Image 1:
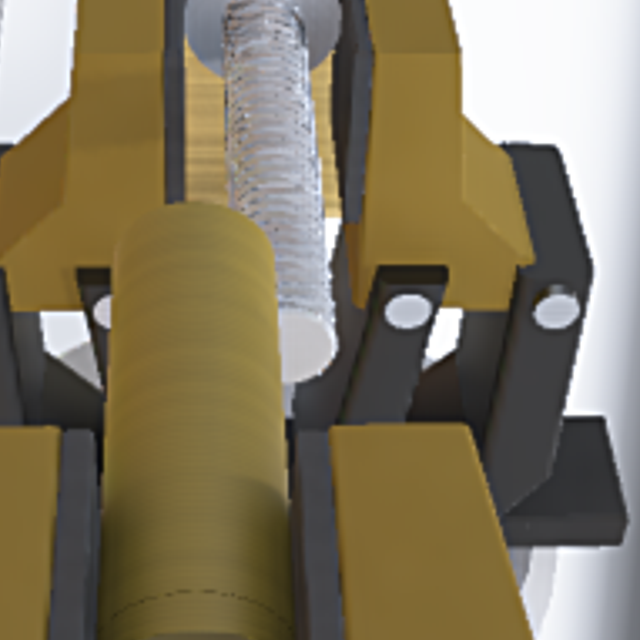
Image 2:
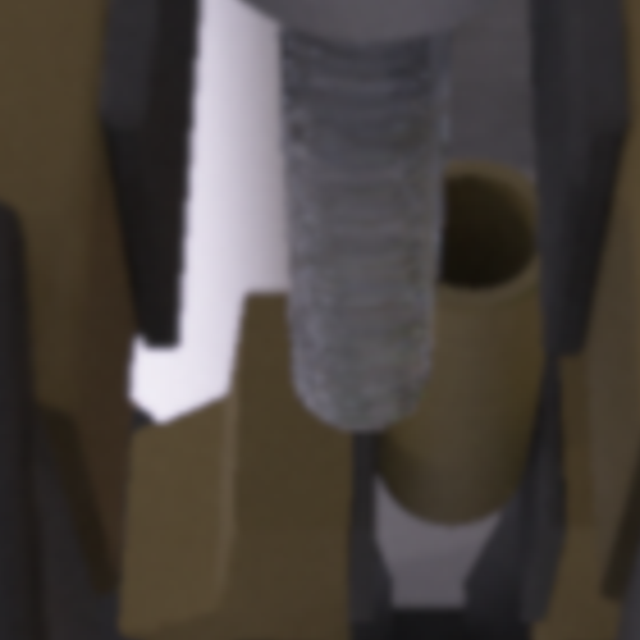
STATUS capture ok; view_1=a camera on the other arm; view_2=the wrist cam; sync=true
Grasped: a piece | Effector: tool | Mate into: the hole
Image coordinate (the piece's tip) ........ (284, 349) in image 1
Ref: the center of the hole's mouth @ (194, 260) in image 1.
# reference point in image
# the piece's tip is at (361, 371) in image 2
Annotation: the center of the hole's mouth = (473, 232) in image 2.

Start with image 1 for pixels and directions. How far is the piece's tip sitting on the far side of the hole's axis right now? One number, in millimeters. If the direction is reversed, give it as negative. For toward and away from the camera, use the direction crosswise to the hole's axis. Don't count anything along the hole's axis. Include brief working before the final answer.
Tip at (284, 349), hole at (194, 260)
Gap along the axis ≈ 2.2 mm
Pushed straight in, it lands at (286, 370)
Its miss has a component of 112.9 px away from the camera
Scale that way ≈ 10.28 px/mm
Offset = 112.9 / 10.28 = 11.0 mm
Answer: 11.0

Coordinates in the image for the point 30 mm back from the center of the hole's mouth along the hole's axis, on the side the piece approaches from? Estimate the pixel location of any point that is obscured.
(192, 25)

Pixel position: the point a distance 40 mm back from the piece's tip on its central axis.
(264, 51)

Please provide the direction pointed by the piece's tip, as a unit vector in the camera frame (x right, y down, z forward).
[-0.01, 0.73, -0.68]

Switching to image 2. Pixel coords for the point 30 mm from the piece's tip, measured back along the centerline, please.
(364, 92)

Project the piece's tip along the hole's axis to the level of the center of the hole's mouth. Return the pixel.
(361, 387)
